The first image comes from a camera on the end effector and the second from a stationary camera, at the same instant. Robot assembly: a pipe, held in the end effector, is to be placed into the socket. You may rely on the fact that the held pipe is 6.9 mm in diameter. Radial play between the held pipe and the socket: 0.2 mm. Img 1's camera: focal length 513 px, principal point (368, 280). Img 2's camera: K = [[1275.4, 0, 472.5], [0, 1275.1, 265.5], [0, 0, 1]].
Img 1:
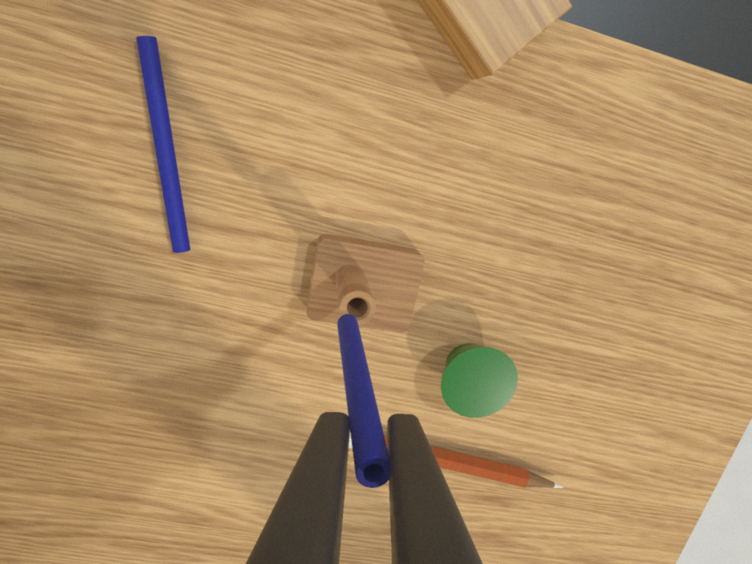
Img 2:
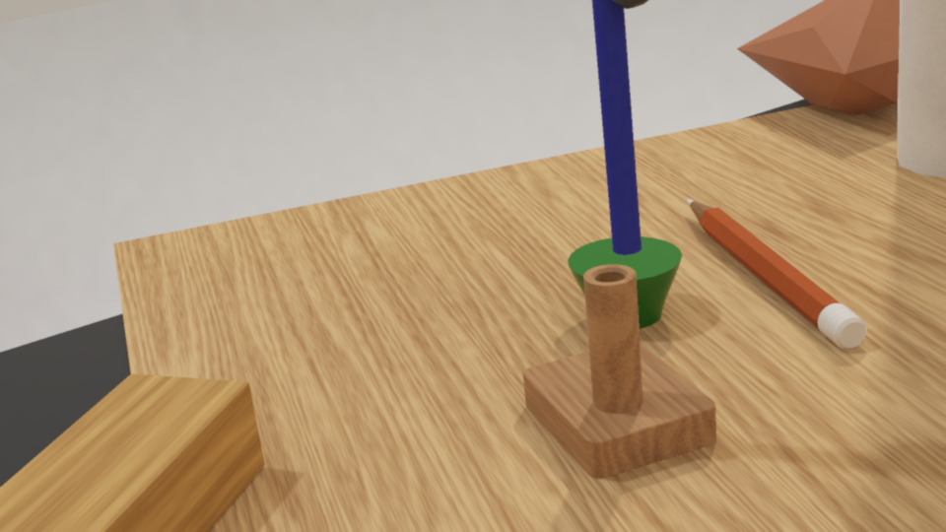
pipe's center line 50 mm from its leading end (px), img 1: (360, 397)
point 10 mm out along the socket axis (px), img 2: (607, 236)
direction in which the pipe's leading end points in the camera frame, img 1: [-0.10, -0.27, 0.96]
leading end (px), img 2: (627, 249)
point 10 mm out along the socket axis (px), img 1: (360, 318)
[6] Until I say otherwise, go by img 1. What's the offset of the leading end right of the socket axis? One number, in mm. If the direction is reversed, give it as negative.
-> -4.4
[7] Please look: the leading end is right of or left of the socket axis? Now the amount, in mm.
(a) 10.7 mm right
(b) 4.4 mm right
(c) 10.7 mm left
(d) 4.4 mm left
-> d
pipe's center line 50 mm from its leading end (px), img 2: (611, 43)
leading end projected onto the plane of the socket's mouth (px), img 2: (628, 276)
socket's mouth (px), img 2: (609, 274)
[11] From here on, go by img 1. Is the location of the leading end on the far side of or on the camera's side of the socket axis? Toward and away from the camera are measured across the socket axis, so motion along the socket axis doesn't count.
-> far side
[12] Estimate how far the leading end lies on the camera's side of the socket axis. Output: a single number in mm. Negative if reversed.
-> -2.0
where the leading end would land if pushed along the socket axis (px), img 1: (346, 316)
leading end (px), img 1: (347, 323)
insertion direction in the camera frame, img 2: [0.10, 0.92, 0.39]
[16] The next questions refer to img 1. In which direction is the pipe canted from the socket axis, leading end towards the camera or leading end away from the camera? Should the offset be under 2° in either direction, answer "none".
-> none
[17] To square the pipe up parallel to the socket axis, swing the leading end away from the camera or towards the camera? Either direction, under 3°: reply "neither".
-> neither
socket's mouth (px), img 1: (357, 308)
